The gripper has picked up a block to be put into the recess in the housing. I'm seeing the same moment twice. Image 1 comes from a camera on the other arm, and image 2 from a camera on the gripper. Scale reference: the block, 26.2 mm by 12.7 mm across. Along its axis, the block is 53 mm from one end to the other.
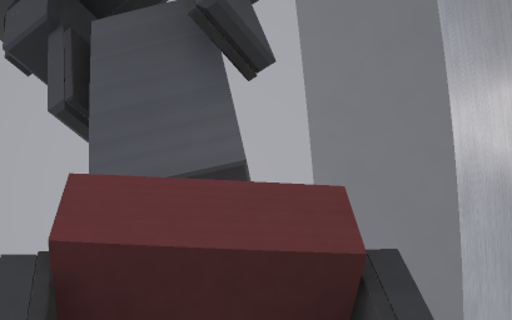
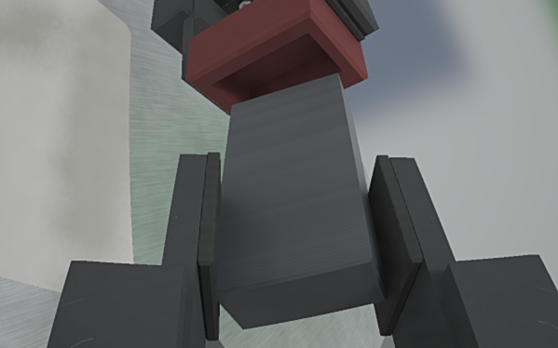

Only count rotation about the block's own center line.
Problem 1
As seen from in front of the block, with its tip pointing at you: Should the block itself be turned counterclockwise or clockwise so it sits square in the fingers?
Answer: Counterclockwise
